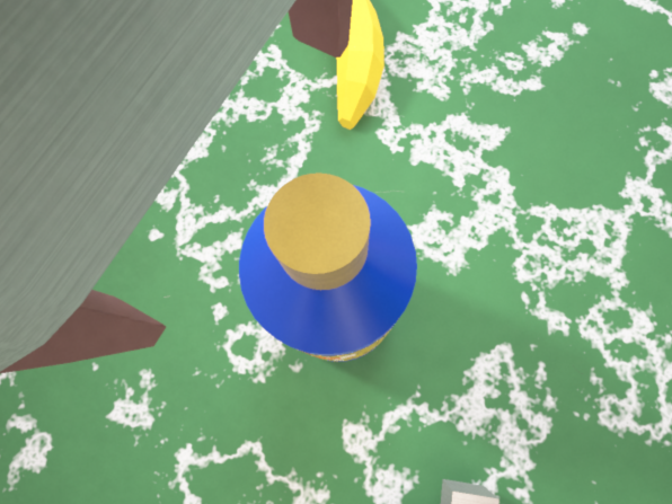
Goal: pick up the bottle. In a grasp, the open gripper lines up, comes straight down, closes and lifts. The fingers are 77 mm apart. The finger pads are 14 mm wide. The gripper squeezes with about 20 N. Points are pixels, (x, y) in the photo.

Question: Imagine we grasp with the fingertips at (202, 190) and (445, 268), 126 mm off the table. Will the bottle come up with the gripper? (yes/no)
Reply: yes
